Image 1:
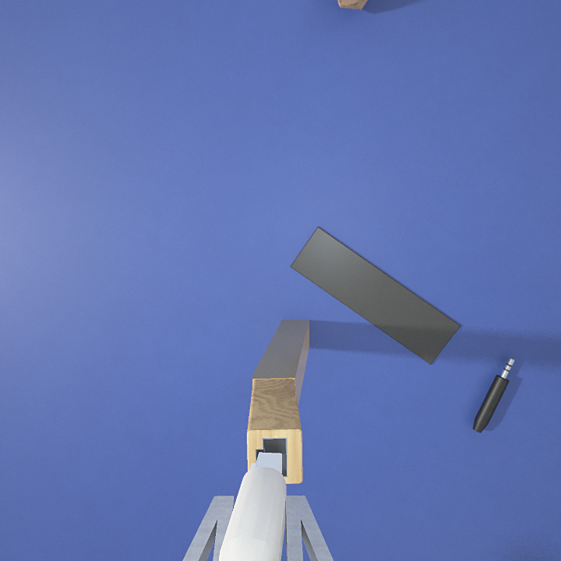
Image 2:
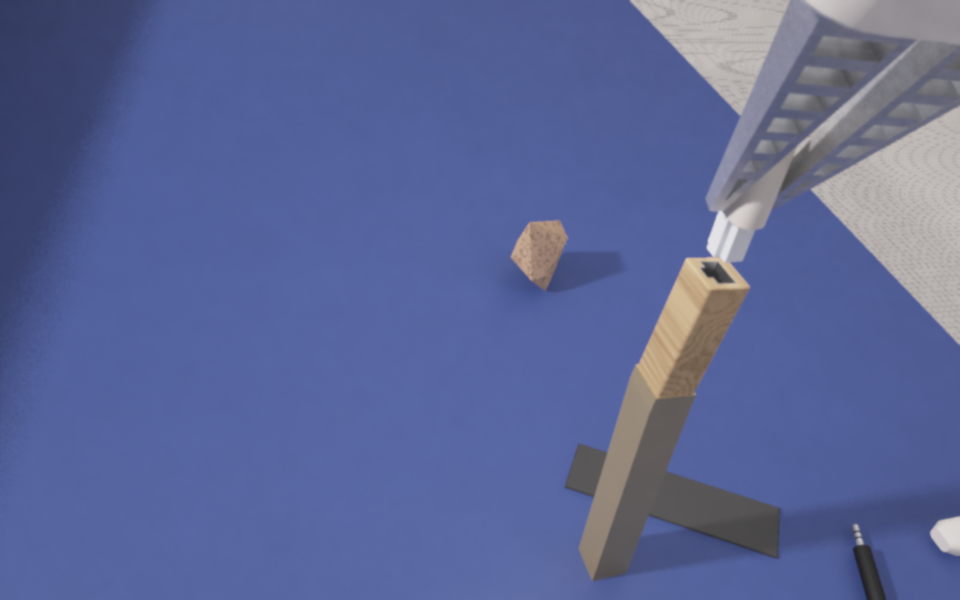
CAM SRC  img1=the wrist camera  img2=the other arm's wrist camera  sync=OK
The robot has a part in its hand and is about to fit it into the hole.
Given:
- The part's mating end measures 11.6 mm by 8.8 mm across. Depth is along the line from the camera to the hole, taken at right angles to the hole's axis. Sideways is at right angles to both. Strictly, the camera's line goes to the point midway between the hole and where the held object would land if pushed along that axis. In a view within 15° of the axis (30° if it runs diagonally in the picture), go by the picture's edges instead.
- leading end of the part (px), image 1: [270, 471]
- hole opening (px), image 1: [274, 457]
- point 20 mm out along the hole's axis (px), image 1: [275, 492]
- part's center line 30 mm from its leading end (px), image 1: [256, 536]
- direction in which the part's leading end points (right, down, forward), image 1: [0.08, -0.11, 0.99]
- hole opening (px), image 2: [718, 272]
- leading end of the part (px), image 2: [724, 251]
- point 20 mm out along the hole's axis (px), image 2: [741, 223]
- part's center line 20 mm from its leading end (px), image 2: [744, 201]
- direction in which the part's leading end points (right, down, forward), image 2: [-0.09, 0.76, 0.65]
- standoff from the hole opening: 8.7 mm
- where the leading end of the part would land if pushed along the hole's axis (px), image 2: [714, 272]
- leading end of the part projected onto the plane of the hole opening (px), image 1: [270, 457]

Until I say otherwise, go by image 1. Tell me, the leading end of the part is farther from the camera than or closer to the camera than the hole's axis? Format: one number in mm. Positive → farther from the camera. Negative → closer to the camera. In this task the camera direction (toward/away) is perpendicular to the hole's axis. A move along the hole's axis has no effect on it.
0.0

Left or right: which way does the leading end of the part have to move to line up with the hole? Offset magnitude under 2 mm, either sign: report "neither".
neither

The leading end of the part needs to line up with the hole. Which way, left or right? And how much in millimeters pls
right, 1.4 mm

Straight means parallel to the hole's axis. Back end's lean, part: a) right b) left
b

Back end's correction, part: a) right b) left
a

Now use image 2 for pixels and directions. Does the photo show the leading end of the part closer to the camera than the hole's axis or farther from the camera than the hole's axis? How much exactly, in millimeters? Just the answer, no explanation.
closer, 1.0 mm

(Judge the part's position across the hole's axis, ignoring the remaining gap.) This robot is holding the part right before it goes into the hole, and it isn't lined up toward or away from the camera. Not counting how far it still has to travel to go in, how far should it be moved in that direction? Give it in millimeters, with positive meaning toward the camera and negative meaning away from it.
-1.0 mm
